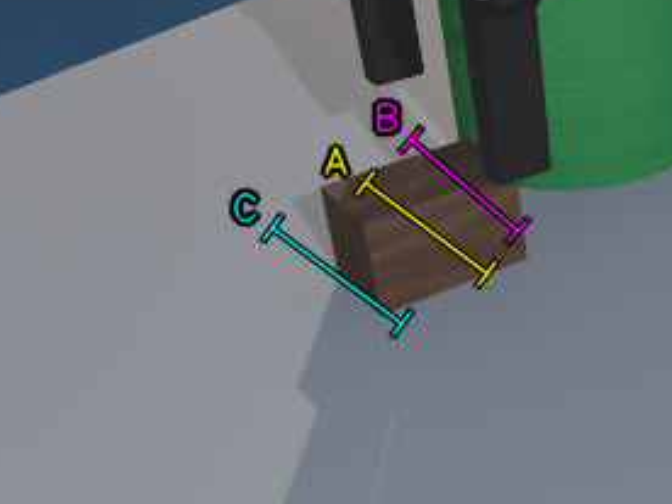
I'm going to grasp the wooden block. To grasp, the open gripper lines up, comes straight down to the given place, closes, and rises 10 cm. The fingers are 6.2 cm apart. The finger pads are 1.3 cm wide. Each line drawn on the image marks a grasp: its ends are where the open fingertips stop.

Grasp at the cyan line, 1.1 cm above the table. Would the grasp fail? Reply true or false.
true
